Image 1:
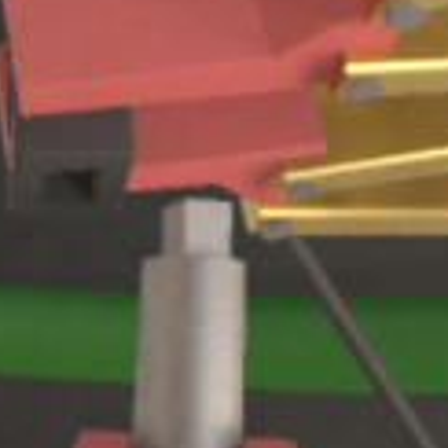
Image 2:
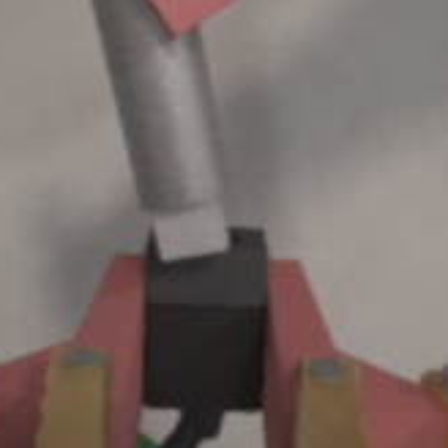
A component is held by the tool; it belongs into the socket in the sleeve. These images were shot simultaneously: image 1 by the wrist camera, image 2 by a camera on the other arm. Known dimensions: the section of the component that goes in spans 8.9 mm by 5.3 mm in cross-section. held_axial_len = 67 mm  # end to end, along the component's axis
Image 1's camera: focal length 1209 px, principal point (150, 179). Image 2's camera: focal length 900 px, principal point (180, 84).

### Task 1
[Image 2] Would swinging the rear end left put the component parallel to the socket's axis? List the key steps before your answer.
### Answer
Tip at (199, 250)
30 mm back along its center line: (148, 27)
If it were straight, that would be at (206, 20)
The difference has a component of 58.0 px left
At about 7.73 px/mm, that's 58.0 / 7.73 = 7.5 mm
Its rear end leans asin(7.5 / 30) = 14° that way, so its tip points right
Final answer: no

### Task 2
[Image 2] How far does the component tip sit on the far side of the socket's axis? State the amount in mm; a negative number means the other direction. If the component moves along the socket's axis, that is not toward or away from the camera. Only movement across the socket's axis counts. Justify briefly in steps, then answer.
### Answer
Image 2: tip at (199, 250), socket at (207, 236)
Image 1: tip at (195, 205), socket at (70, 187)
Let g be the gap along the axis, d the offset away from image 2's camera, and s the offset to the right in image 2
s ≈ -1.0 mm
In image 2 it looks -1.8 mm out along the axis: 0.97 g + 0.25 d = -1.8
In image 1 it looks 14.9 mm across the axis (right is positive): -1.0 d + 0.1 s = 14.9
Solving: g = 2.0 mm, d = -15.0 mm
Final answer: -15.0

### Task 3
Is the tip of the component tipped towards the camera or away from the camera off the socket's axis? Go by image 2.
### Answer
towards

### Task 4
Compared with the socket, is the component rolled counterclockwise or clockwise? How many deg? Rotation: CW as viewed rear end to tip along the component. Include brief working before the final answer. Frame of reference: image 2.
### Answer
Across its tip, its midline runs from (169, 255) to (230, 245)
Matched to the socket, that would run from (168, 257) to (230, 243)
So it's rolled about 12° clockwise
Final answer: clockwise, 12°
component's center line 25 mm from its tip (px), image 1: (188, 416)
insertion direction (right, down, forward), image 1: [-0.07, -0.91, 0.42]
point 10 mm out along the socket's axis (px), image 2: (209, 169)
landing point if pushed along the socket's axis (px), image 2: (199, 265)
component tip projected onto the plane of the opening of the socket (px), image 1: (194, 190)

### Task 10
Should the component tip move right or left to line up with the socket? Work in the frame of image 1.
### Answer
left

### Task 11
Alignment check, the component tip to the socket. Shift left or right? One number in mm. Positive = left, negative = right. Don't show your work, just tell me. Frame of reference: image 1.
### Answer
14.7
